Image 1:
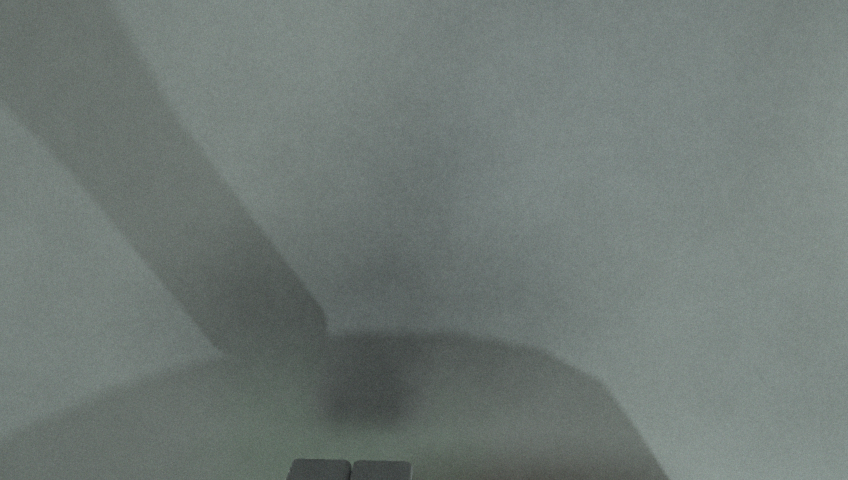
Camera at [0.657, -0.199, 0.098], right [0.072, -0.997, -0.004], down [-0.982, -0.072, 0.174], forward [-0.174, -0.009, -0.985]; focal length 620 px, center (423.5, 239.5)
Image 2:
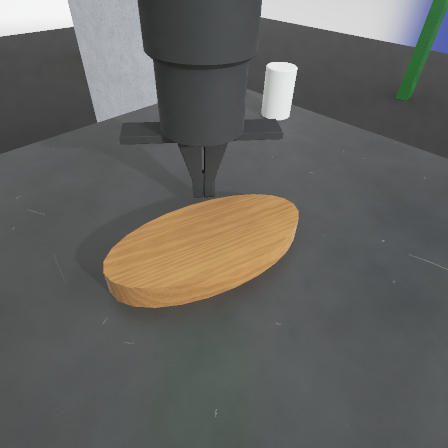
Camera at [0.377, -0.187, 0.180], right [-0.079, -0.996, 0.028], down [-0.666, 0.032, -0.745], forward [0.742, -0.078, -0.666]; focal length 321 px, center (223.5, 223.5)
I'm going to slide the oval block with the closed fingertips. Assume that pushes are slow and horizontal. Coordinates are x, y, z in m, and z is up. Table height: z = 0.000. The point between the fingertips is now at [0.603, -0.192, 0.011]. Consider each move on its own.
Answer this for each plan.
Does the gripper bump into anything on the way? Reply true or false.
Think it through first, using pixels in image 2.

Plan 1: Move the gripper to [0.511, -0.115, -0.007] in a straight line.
Path of the gripper's tip: [203, 195] to [95, 300]
Height above the table: 0.011 m to -0.007 m
After 0.027 m, a finger hits the oval block at [195, 204].
Answer: true

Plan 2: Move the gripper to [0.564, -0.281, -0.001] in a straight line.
Path of the gripper's tip: [203, 195] to [313, 232]
Height above the table: 0.011 m to -0.001 m
After 0.025 m, a finger hits the oval block at [242, 195].
Answer: true

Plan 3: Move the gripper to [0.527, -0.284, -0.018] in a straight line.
Path of the gripper's tip: [203, 195] to [325, 280]
Height above the table: 0.011 m to -0.018 m
After 0.018 m, a finger hits the oval block at [231, 195].
Answer: true
